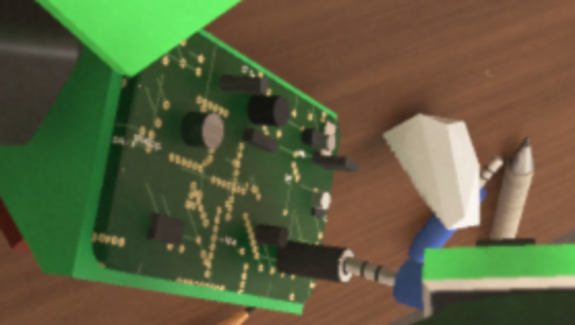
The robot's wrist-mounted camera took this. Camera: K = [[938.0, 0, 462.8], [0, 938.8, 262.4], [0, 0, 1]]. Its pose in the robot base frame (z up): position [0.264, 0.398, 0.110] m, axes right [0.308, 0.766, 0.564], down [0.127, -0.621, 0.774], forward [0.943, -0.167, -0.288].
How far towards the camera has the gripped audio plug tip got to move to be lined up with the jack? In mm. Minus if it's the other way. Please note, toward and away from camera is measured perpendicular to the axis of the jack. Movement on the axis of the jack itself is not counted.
-0.5
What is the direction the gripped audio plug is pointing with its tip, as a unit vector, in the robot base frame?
[0.04, -0.58, -0.81]
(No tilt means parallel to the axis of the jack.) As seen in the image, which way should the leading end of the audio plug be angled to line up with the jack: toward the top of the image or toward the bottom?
bottom
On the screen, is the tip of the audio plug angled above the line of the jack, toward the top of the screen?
Yes
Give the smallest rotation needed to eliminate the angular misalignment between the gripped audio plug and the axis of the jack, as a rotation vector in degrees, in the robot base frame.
[-8, 2, -2]
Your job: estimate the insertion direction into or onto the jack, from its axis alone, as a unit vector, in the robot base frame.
[0.00, -0.69, -0.72]
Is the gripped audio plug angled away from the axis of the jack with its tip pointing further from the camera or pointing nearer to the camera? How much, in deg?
further, 3°
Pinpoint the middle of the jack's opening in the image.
[346, 265]
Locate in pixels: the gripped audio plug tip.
[347, 263]
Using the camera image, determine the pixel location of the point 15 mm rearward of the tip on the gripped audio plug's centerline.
[408, 282]
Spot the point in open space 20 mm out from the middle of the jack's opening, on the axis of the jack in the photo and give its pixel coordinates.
[433, 278]
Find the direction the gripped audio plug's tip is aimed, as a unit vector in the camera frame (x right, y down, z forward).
[-0.89, -0.26, 0.37]
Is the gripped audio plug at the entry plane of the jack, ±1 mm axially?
yes
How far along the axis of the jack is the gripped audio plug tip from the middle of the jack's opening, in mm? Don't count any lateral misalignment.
0.3 mm
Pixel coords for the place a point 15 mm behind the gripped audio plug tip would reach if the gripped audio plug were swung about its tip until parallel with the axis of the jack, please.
[412, 272]
